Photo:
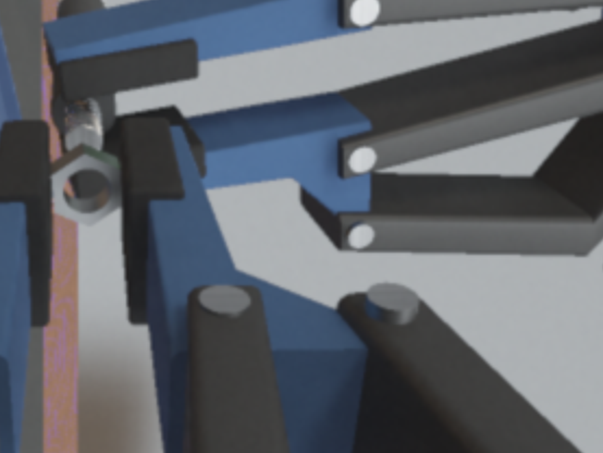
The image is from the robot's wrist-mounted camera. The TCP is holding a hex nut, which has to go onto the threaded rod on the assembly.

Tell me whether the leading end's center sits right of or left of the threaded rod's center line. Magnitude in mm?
0.0 mm
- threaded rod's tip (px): (83, 142)
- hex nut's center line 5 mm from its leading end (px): (87, 191)

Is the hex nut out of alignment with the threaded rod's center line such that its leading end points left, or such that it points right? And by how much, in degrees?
5 degrees left

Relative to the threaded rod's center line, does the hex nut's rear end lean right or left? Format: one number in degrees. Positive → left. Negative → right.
-5
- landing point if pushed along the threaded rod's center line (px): (83, 144)
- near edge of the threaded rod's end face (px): (83, 125)
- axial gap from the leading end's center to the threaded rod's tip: 12.0 mm
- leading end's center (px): (84, 177)
